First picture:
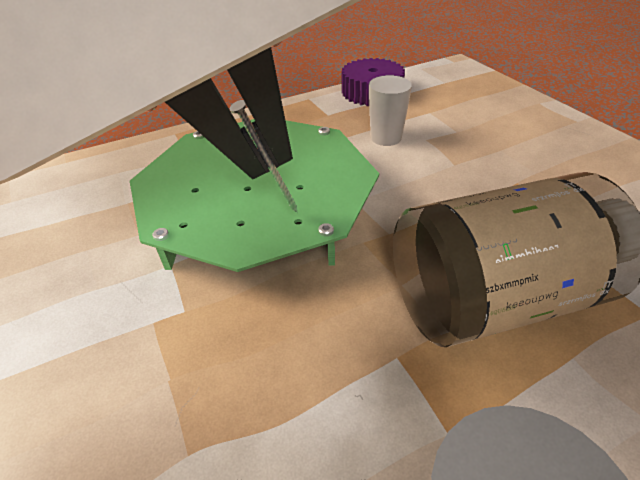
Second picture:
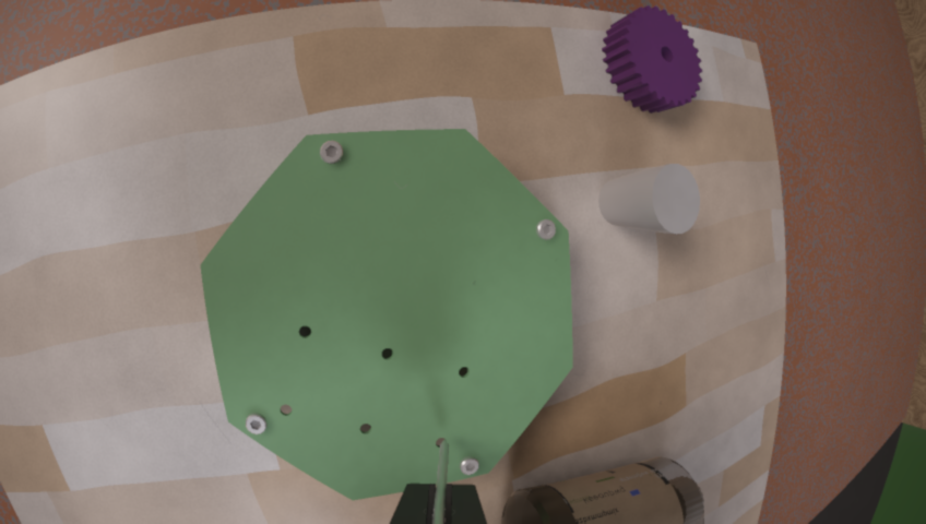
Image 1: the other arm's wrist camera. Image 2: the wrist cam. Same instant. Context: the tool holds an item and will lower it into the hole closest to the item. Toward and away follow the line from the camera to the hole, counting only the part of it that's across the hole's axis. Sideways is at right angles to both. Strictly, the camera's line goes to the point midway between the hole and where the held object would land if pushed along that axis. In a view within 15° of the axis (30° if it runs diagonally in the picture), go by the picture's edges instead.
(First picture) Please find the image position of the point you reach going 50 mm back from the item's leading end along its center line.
[245, 120]
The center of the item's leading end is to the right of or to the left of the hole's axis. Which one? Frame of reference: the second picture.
right
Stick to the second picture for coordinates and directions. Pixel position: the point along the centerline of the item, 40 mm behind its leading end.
[439, 514]
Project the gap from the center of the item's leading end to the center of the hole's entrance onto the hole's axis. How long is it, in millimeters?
3 mm
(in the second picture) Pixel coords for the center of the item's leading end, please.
[445, 439]
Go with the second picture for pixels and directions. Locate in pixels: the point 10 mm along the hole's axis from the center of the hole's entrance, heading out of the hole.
[449, 456]
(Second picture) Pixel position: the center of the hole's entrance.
[441, 442]
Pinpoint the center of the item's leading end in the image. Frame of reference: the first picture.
[297, 213]
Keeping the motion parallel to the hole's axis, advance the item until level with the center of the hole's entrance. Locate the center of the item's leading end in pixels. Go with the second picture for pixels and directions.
[442, 436]
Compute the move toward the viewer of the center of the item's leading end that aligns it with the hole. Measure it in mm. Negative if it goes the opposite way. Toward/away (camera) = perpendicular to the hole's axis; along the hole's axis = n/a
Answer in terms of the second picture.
-2
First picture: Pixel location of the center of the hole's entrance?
[298, 221]
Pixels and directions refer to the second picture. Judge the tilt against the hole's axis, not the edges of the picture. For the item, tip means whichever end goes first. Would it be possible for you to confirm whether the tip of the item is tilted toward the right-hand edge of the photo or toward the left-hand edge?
It is tilted toward the right-hand edge.
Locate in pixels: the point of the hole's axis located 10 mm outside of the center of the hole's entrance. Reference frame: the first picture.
[296, 203]
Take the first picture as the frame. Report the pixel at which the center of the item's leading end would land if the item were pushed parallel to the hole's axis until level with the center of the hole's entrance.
[298, 218]
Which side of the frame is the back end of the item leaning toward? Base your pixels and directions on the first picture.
Left
